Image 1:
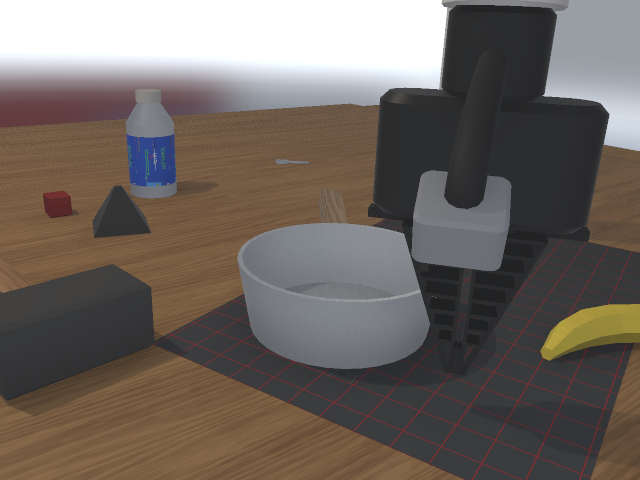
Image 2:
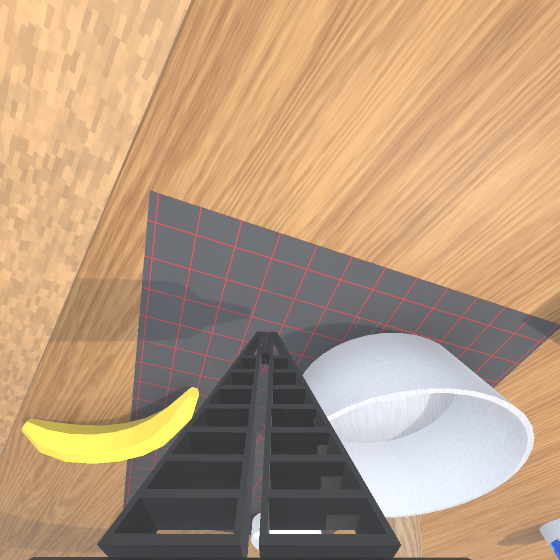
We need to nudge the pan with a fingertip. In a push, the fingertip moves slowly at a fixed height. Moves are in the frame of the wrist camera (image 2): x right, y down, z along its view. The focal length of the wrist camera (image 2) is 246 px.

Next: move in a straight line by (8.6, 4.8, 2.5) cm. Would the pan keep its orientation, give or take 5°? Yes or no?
No

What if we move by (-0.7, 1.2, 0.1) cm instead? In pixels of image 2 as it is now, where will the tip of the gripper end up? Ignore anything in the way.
(255, 356)

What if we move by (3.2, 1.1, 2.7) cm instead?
(314, 343)

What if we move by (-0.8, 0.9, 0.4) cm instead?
(253, 349)

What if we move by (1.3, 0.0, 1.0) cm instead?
(287, 332)

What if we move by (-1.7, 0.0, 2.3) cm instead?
(244, 329)
